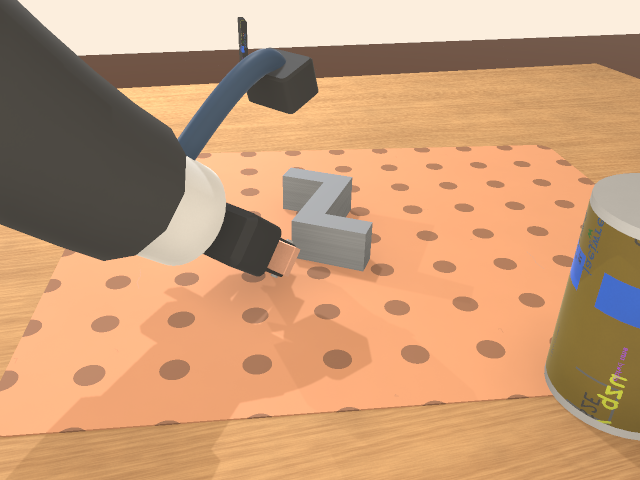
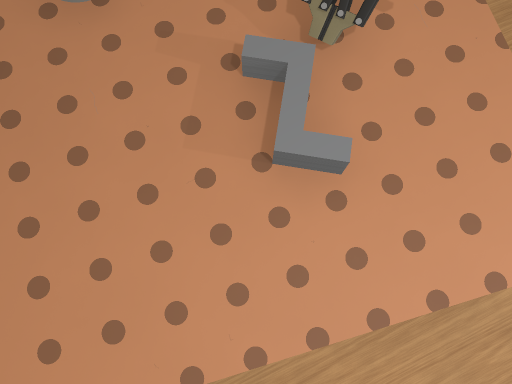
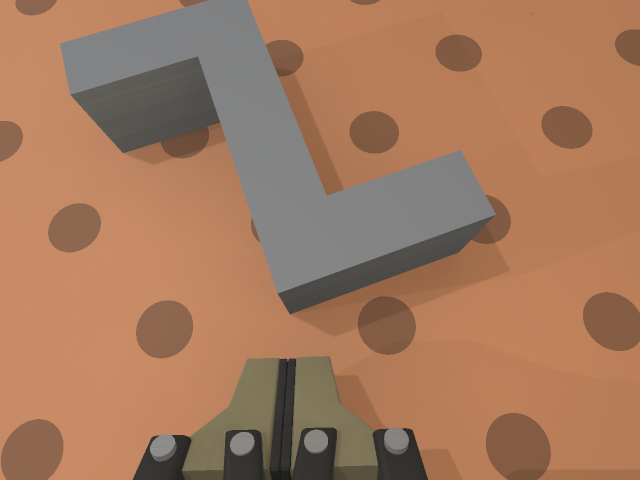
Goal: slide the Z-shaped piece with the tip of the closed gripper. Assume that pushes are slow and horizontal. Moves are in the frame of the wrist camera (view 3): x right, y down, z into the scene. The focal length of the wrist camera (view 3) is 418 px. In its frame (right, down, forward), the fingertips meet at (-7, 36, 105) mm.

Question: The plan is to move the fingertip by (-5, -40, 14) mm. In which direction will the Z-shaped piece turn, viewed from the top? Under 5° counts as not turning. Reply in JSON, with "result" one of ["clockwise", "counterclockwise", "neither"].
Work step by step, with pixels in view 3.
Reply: The push goes from (290, 383) to (278, 225).
In view 3, it goes mostly up.
The center of mass is at (266, 151). Projected to the push's height, it's at (268, 159).
The push's line passes through the center of mass.
Pushing up, through the center of mass, slides it with almost no turn.
Answer: {"result": "neither"}
